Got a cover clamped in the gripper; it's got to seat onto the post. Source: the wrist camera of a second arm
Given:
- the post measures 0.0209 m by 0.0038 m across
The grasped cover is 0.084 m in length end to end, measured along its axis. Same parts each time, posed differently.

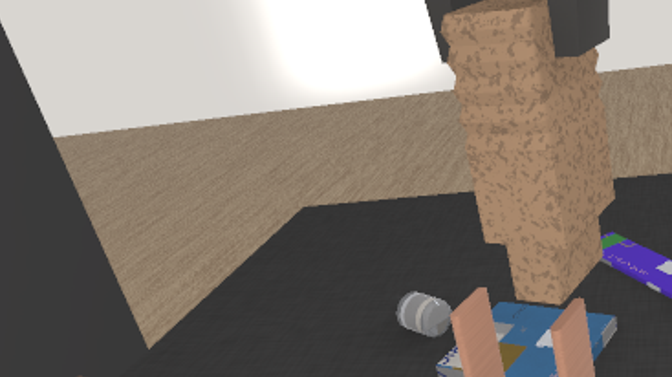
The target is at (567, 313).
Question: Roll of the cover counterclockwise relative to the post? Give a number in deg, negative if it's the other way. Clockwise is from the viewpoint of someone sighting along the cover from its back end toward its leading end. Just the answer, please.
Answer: 0
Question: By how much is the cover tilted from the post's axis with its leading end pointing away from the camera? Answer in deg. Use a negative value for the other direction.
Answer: 0
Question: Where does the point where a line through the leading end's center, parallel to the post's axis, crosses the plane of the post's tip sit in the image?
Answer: (567, 313)

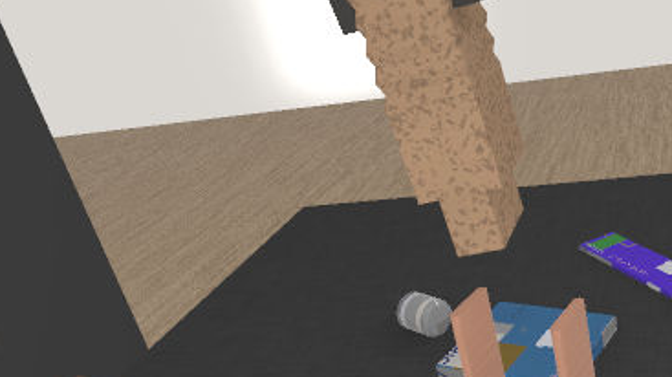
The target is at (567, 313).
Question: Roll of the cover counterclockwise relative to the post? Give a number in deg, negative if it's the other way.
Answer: 18
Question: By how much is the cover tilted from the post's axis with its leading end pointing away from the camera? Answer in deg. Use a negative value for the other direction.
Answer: -3
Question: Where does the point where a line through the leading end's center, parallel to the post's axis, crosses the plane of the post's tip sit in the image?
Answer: (506, 301)

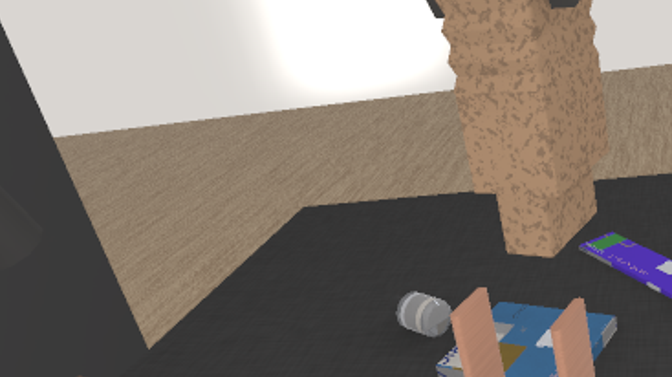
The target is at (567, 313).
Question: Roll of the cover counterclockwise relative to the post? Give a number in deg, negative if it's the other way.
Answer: 0
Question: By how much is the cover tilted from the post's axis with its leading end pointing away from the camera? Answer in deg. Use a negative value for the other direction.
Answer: 0
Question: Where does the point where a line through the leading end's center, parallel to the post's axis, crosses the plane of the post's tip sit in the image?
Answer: (567, 314)

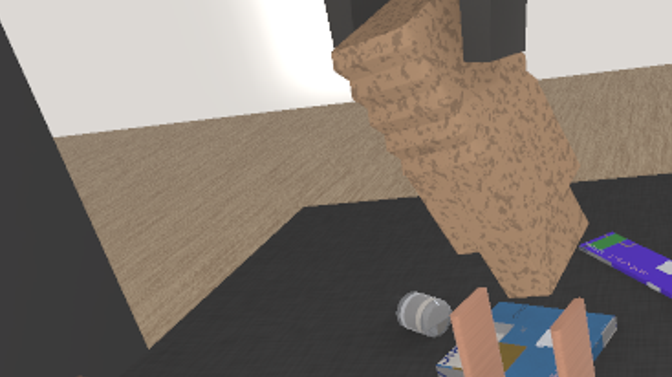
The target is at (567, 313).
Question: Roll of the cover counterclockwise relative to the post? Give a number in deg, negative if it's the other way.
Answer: 0
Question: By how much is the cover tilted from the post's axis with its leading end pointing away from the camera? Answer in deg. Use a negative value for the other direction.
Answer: 7
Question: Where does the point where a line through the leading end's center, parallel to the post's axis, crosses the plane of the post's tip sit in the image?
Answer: (560, 322)

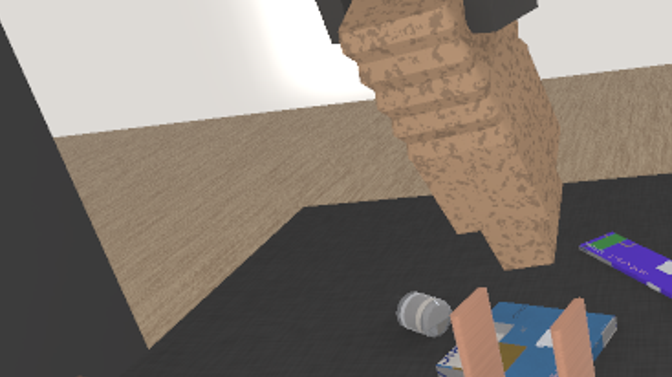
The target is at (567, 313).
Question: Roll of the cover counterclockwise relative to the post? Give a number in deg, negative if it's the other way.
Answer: 16
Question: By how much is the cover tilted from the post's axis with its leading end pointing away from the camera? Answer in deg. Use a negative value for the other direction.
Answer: 21
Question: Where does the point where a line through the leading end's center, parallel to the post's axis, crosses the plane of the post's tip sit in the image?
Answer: (550, 320)

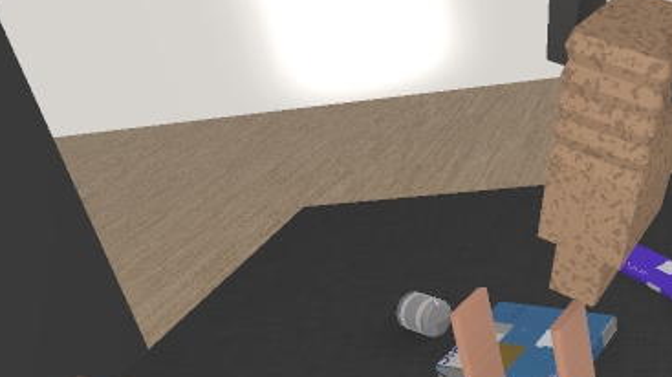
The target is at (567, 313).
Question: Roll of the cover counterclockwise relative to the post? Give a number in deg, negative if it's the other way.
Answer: 0
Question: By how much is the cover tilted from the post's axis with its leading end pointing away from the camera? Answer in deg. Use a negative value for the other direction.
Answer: 16
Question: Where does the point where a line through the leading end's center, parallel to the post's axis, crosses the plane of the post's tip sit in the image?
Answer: (595, 296)

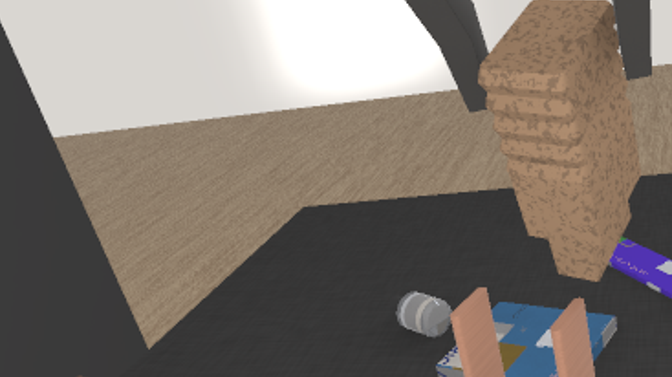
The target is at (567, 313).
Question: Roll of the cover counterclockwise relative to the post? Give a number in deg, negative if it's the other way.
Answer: -2
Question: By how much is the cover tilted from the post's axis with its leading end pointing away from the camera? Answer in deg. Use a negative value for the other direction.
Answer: 20
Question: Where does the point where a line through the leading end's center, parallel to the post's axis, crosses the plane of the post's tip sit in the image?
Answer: (598, 265)

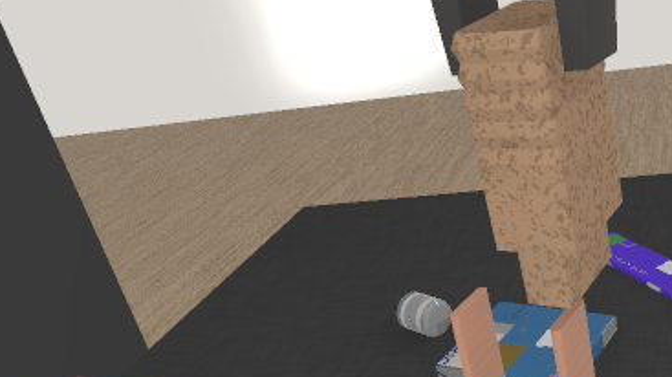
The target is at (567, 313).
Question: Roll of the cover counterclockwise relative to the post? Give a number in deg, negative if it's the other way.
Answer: 0
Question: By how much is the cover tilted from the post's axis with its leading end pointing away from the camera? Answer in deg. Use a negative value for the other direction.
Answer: 3
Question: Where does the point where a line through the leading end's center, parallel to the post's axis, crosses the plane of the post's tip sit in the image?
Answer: (575, 304)
